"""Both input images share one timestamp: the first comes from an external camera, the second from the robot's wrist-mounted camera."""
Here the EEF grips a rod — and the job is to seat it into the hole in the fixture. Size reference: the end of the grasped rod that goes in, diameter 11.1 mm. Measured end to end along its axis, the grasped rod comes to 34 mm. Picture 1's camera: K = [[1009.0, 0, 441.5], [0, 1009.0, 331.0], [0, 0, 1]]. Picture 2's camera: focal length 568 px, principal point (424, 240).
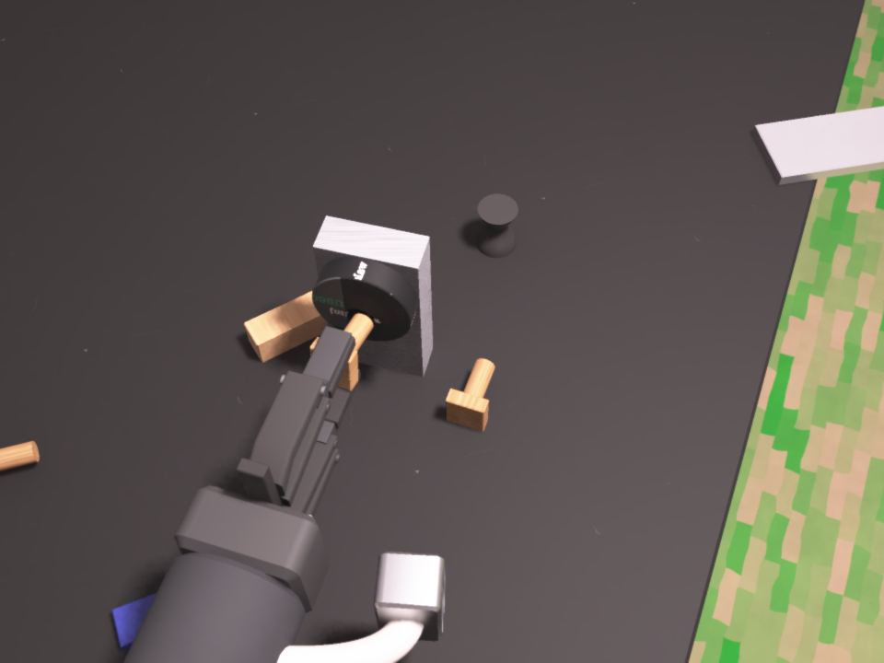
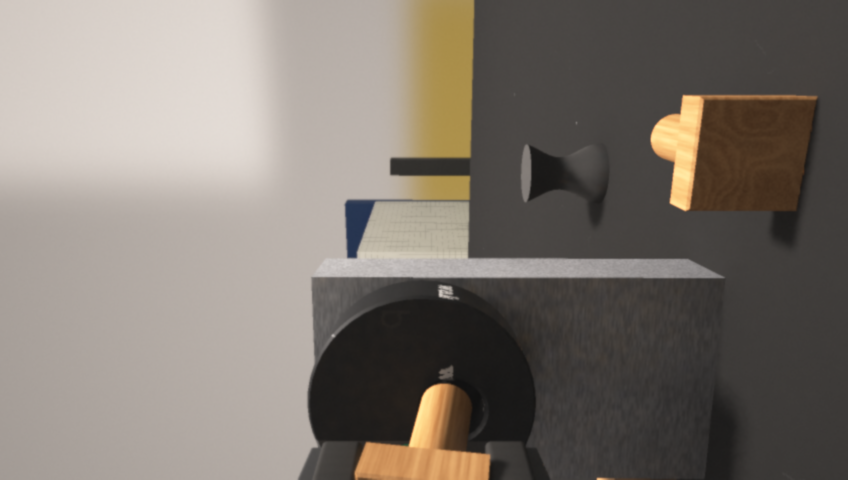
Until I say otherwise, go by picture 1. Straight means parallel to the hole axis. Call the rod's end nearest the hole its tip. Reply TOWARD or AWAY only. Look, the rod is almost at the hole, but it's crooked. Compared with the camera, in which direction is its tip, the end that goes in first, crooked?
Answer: AWAY
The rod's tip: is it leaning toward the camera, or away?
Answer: away
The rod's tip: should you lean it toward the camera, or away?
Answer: toward
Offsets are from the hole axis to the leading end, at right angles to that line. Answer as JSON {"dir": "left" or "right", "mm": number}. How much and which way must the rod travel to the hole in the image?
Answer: {"dir": "left", "mm": 2.1}
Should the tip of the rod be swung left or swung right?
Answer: It should be swung left.
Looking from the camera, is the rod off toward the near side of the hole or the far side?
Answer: Near side
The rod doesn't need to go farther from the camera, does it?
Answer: Yes, it does.
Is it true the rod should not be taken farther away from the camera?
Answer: No
